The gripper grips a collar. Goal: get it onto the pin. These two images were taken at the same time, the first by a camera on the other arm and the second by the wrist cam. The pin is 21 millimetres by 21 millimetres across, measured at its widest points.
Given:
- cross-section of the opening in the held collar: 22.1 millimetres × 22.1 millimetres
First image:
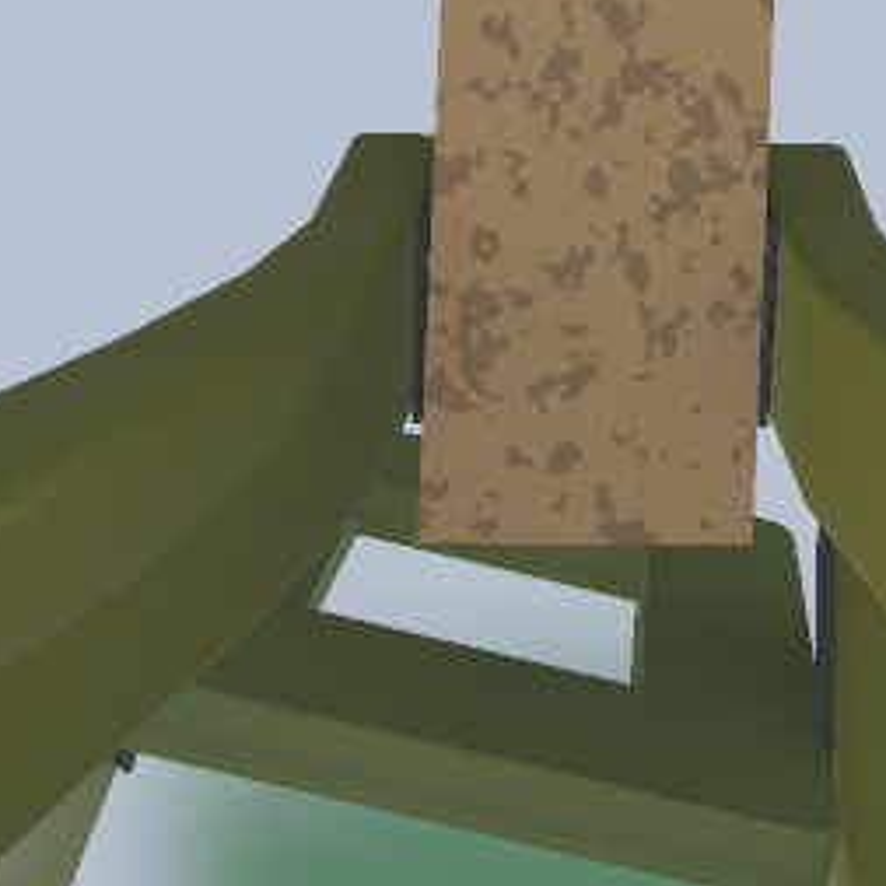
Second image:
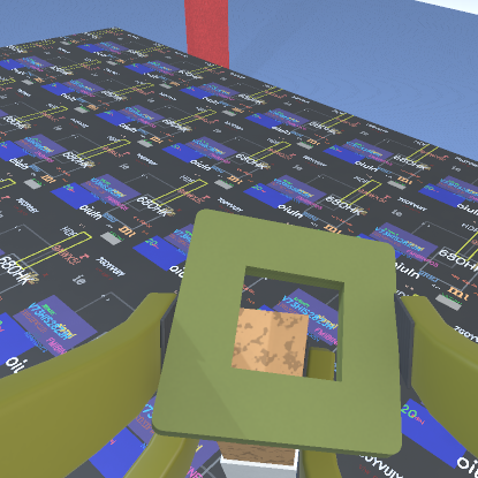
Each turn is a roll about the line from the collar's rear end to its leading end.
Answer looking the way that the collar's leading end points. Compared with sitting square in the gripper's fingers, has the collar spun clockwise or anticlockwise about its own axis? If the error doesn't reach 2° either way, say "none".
clockwise
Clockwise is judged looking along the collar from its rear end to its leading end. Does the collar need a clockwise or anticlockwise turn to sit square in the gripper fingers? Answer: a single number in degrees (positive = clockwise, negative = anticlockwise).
-3
